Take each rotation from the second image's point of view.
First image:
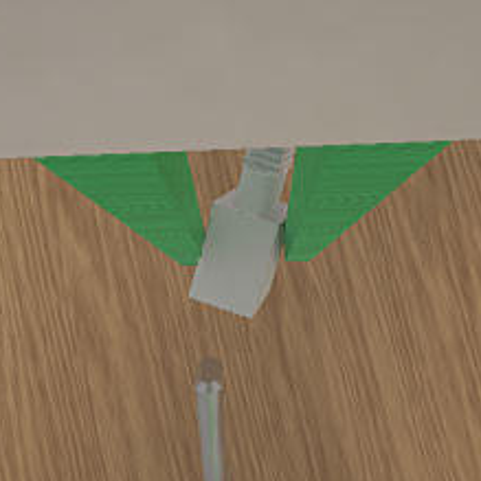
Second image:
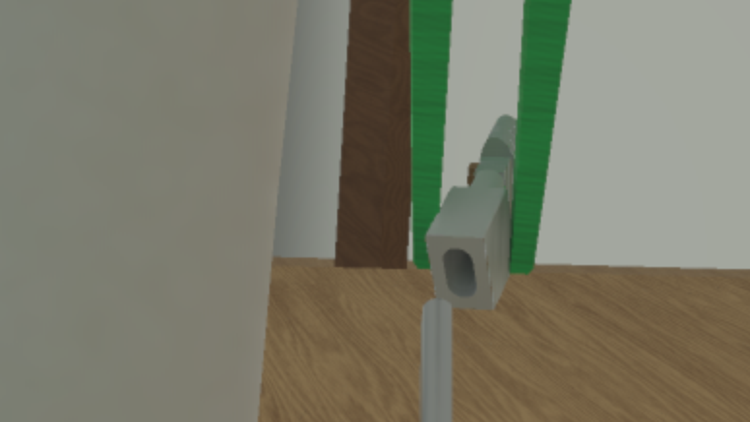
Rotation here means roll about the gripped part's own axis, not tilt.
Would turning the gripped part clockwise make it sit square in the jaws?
yes
